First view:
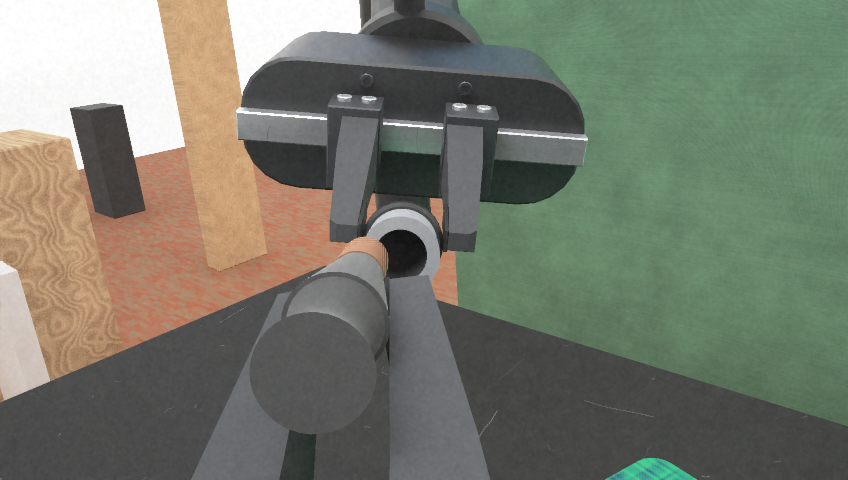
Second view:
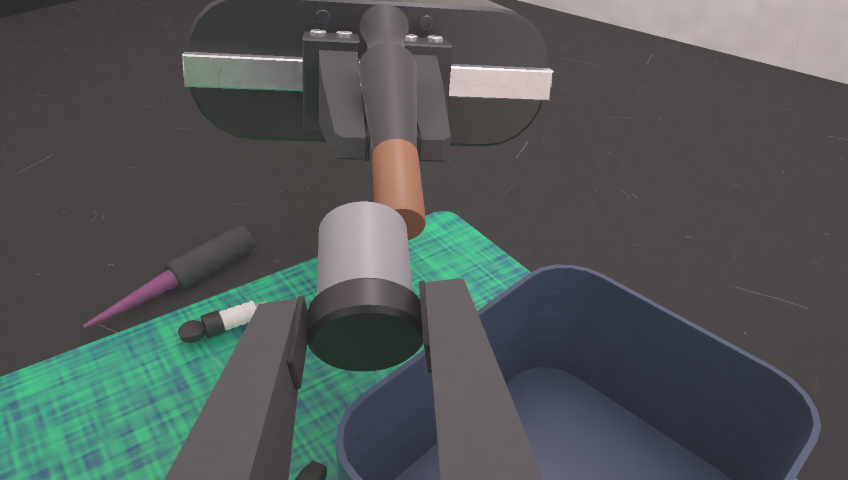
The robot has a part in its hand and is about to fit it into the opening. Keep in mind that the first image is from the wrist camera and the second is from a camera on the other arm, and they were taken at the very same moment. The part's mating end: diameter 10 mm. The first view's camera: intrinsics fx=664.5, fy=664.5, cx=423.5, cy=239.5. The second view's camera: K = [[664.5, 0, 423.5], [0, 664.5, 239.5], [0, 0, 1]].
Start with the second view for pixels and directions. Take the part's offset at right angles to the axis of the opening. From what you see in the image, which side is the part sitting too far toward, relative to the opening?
The right
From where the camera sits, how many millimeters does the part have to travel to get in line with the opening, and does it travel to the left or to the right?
7.4 mm, to the left
